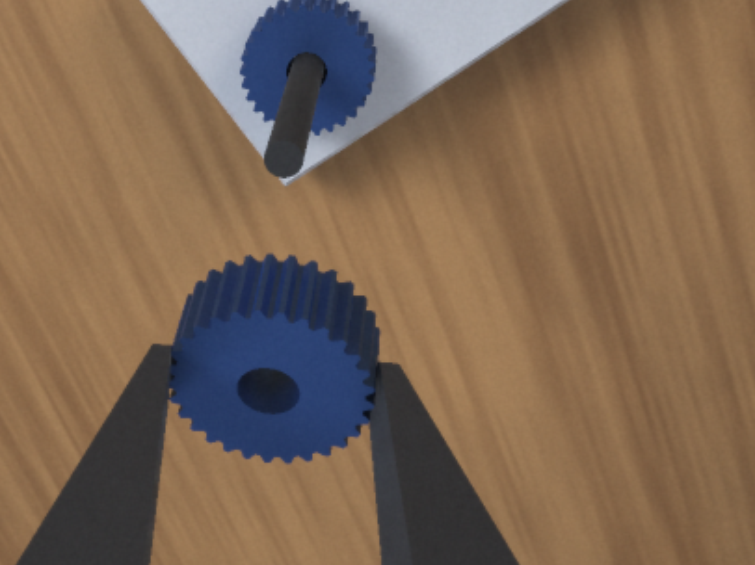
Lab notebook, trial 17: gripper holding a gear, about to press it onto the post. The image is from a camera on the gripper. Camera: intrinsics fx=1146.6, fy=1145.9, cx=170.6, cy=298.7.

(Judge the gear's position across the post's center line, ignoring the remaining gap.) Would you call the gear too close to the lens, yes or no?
No
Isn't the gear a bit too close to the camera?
No
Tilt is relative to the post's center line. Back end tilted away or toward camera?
away
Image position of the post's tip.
(283, 159)
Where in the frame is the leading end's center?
(279, 332)
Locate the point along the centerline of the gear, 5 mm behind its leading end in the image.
(273, 362)
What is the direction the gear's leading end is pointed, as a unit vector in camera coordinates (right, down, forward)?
[0.20, -0.63, 0.75]
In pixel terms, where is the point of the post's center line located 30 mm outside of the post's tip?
(258, 252)
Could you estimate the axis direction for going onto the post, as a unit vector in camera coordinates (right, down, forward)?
[0.18, -0.47, 0.87]
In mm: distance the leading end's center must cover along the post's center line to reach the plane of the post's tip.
35 mm
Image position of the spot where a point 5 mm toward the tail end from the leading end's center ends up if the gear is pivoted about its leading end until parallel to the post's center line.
(275, 354)
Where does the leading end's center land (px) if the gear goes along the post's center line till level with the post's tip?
(303, 212)
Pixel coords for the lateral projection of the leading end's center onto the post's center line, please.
(254, 270)
